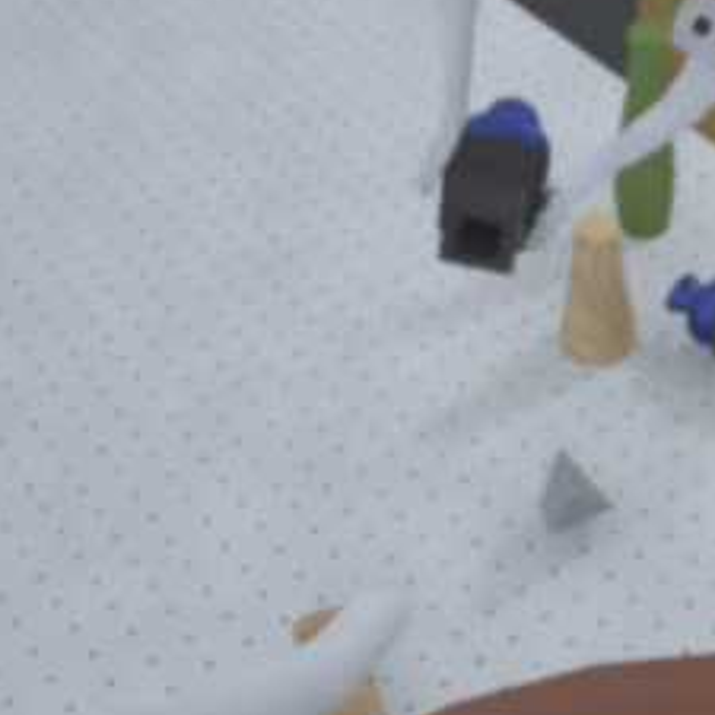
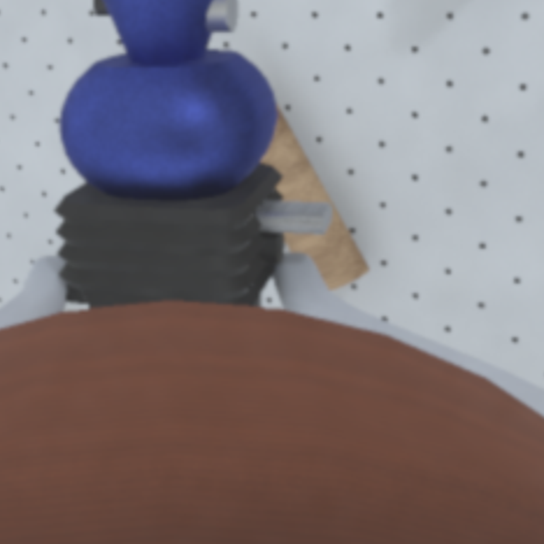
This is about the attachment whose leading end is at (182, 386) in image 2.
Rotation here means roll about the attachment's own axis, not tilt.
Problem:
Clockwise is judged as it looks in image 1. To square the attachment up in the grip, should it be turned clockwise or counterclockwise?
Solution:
Clockwise
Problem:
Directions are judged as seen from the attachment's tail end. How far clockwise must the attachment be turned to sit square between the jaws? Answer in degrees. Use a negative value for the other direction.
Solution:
-18
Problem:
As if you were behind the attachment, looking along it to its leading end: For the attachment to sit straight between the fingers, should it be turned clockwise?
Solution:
No
